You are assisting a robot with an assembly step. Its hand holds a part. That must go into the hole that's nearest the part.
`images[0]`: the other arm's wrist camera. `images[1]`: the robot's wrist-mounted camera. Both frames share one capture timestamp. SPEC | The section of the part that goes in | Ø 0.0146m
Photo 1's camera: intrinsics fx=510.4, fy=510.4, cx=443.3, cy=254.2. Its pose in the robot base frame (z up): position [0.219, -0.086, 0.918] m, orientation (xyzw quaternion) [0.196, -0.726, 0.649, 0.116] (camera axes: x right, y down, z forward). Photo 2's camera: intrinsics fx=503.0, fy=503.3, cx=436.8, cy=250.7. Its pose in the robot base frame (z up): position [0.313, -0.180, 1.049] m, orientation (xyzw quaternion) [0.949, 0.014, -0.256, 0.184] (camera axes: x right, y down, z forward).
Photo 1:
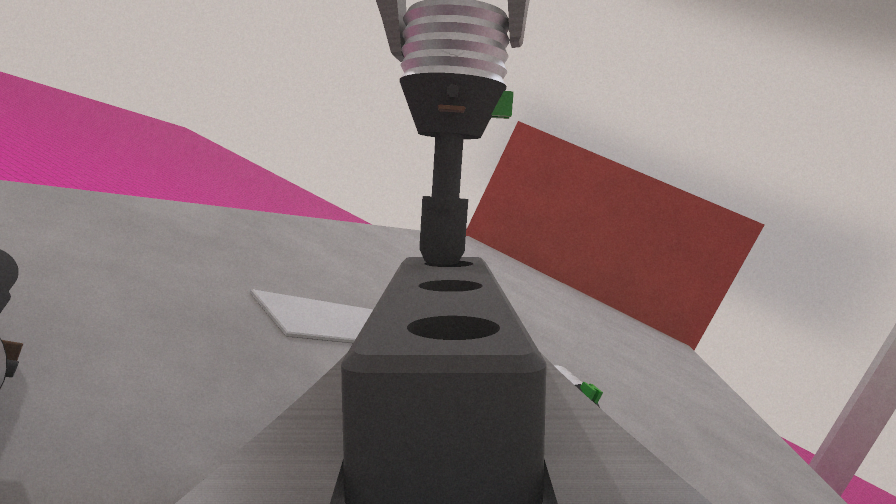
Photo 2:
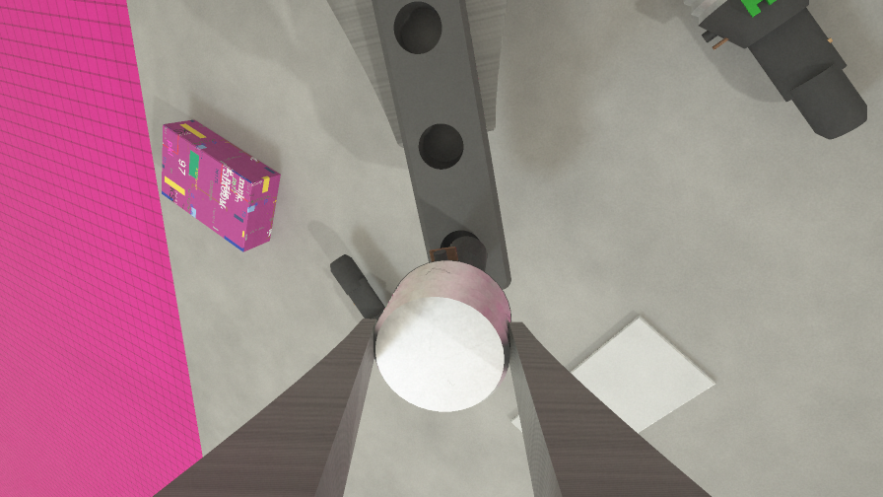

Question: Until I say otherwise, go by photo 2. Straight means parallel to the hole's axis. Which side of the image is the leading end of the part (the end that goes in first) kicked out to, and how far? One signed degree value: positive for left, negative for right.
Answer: -4°
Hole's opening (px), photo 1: (448, 263)
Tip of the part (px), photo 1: (441, 261)
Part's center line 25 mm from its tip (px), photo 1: (446, 183)
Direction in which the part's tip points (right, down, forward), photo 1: [-0.07, 0.99, 0.14]
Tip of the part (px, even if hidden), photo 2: (468, 252)
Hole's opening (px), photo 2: (461, 250)
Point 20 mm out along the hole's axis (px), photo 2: (459, 269)
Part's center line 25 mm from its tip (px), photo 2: (461, 276)
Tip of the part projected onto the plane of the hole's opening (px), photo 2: (468, 251)
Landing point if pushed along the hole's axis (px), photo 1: (441, 263)
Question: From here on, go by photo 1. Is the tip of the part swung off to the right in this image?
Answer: No.
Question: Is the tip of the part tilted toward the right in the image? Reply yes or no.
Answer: no
